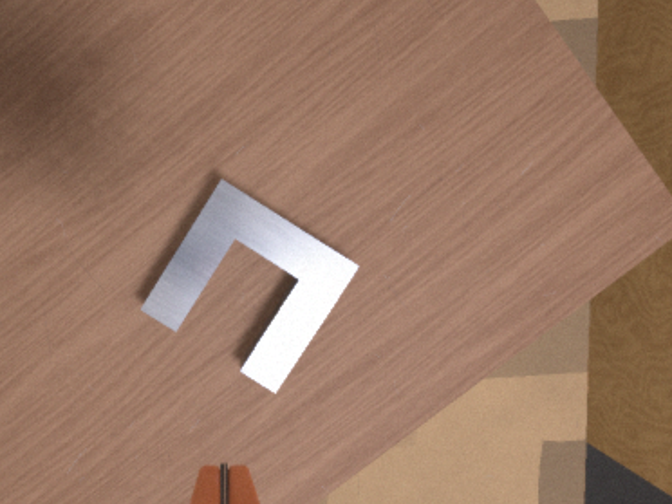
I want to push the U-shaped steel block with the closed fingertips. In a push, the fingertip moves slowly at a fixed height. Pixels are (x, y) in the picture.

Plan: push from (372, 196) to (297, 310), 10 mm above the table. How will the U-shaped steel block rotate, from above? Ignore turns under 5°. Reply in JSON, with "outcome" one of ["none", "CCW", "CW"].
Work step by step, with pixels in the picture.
In the picture, it goes mostly down.
The center of mass is at (254, 276).
The push's line passes right of the center of mass.
Pushing down, right of the center of mass, turns it clockwise.
Answer: {"outcome": "CW"}
